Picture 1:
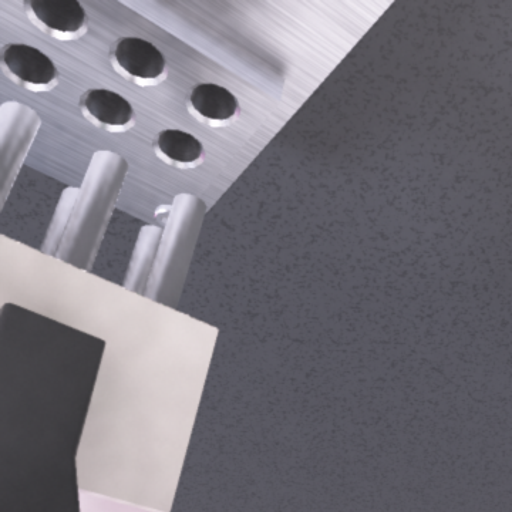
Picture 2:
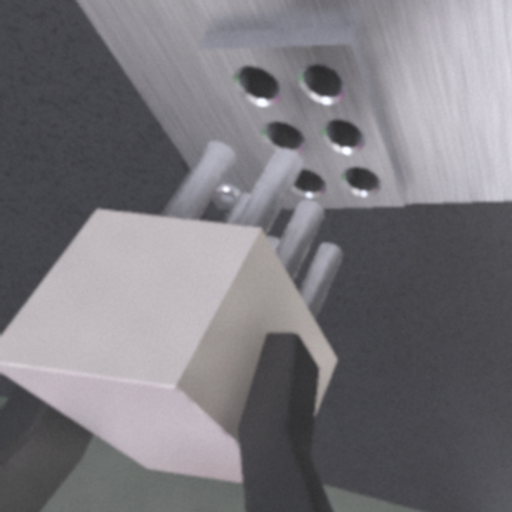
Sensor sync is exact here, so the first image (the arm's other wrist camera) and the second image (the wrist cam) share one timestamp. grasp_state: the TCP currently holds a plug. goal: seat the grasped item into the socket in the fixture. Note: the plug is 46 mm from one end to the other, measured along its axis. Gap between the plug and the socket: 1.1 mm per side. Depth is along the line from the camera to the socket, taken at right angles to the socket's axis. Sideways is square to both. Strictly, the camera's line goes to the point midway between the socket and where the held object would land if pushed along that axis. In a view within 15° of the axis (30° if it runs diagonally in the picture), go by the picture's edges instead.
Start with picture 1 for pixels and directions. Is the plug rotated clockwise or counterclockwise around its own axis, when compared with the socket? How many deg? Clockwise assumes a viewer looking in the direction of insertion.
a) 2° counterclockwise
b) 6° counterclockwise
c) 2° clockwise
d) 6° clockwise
c
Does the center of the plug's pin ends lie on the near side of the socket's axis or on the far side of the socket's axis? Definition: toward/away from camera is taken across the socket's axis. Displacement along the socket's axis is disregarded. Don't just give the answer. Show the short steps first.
Picture 1: tip at x=95, y=180, socket at x=122, y=87
Picture 2: tip at x=281, y=205, socket at x=313, y=137
Let g be the gap along the axis, d the offset away from picture 1's camera, and s the offset to the right in picture 1
s ≈ 0.9 mm
In picture 1 it looks 13.8 mm out along the axis: 0.68 g + 0.74 d = 13.8
In picture 2 it looks -1.6 mm across the axis (right is positive): -0.76 d + 0.65 s = -1.6
Solving: g = 17.2 mm, d = 2.9 mm
Answer: far side
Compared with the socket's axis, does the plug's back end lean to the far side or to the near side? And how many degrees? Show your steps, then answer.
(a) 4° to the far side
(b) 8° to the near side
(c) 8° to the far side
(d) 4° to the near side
Tip at x=95, y=180
20 mm back along its center line: x=48, y=298
If it were straight, that would be at x=54, y=289
The difference has a component of 12.3 px to the far side
At about 4.21 px/mm, that's 12.3 / 4.21 = 2.9 mm
Its back end leans asin(2.9 / 20) = 8° that way, so its tip points to the near side
Answer: c
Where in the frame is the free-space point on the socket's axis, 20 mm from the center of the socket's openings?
x=88, y=178
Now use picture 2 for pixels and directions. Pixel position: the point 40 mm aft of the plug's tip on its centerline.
x=178, y=398
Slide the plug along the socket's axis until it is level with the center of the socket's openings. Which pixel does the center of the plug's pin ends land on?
x=302, y=143
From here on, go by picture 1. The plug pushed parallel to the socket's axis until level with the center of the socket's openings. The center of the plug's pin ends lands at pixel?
x=123, y=102
